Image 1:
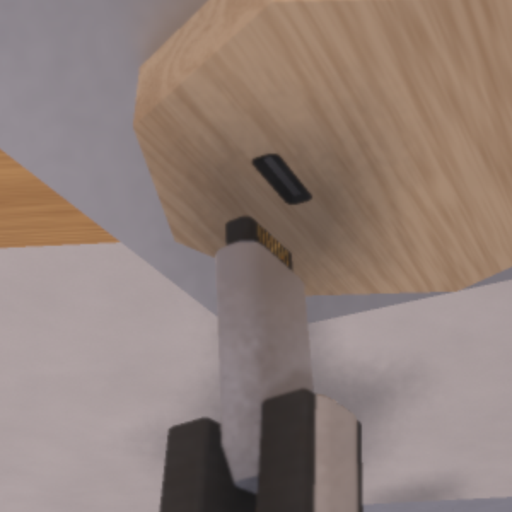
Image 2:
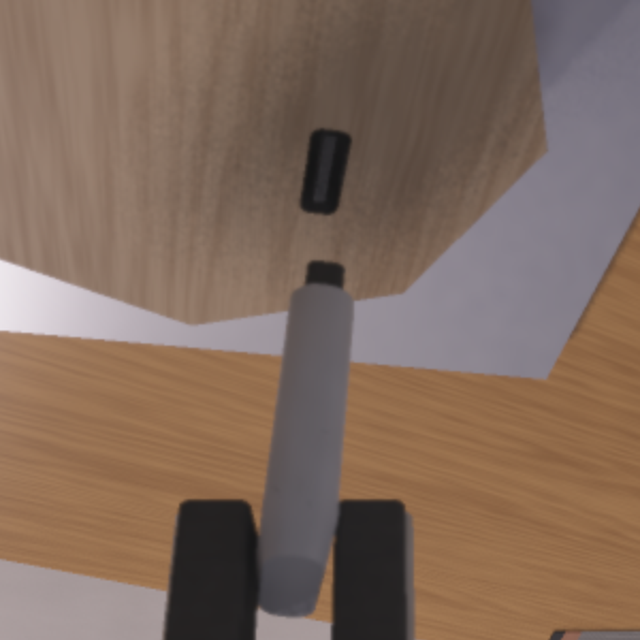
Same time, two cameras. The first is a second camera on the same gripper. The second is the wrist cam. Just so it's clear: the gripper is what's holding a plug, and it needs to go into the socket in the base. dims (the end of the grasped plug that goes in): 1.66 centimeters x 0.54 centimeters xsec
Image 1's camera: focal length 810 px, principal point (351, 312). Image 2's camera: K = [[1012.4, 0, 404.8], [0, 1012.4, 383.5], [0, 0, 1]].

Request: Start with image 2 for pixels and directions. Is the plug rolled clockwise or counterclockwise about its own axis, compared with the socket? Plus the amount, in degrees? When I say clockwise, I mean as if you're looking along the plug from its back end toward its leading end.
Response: counterclockwise, 2°
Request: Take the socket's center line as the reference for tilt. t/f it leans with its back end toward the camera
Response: true
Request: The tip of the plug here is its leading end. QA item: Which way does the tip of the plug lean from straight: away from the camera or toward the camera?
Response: The tip leans 2° away from the camera.
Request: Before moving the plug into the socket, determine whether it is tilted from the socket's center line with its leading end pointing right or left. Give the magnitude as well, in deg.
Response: right, 4°
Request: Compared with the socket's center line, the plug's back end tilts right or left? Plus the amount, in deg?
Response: left, 4°
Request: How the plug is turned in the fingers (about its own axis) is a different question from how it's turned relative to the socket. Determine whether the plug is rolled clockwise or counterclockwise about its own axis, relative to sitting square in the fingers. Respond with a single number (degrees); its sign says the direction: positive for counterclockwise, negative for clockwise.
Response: -8
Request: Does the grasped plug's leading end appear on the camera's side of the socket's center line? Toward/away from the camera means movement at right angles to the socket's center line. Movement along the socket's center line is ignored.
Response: no
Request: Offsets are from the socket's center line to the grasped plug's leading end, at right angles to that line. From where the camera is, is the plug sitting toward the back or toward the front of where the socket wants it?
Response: back
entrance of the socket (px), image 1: (282, 180)
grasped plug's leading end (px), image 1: (259, 239)
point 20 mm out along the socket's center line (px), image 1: (282, 268)
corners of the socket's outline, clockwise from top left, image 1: (247, 159), (276, 151), (315, 199), (288, 206)
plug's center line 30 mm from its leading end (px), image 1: (269, 395)
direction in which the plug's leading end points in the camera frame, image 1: [-0.11, -0.88, 0.45]
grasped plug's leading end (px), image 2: (321, 299)
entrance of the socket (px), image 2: (324, 173)
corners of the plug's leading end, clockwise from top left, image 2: (307, 257), (346, 262), (333, 337), (298, 332)
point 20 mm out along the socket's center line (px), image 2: (322, 276)
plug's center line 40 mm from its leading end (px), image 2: (294, 546)
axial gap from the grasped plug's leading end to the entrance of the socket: 18 mm
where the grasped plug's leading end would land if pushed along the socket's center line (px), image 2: (323, 209)
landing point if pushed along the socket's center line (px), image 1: (261, 159)
